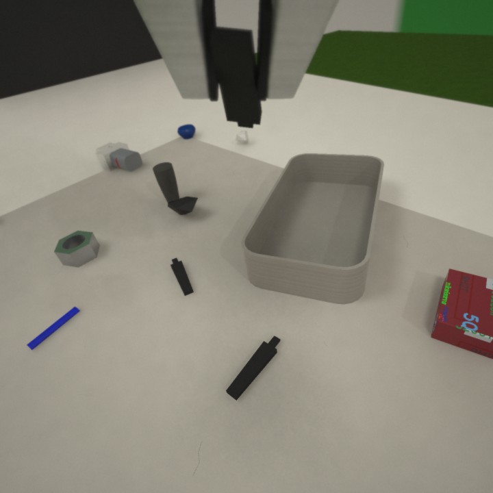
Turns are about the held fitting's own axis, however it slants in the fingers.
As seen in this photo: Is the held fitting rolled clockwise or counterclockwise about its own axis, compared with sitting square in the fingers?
Clockwise
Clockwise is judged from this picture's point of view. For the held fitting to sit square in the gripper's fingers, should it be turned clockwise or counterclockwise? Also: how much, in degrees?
Counterclockwise, 8.5°
